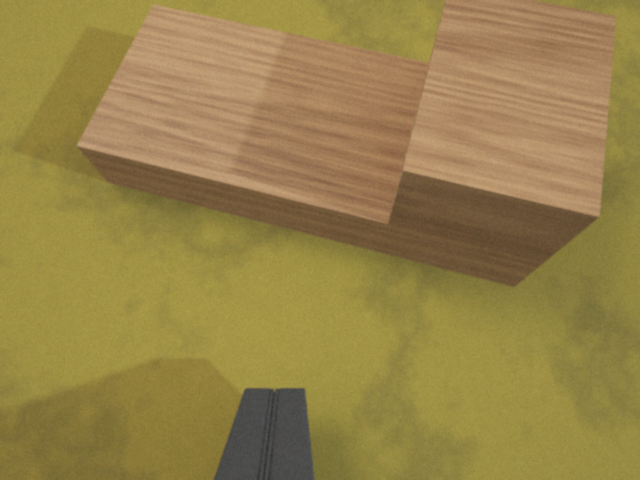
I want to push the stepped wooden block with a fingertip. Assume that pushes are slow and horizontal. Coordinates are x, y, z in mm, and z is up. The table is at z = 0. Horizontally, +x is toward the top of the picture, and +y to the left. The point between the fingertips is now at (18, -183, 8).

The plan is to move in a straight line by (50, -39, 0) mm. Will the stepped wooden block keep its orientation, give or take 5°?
No

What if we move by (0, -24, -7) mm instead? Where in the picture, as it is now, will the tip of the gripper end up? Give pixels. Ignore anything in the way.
(390, 427)
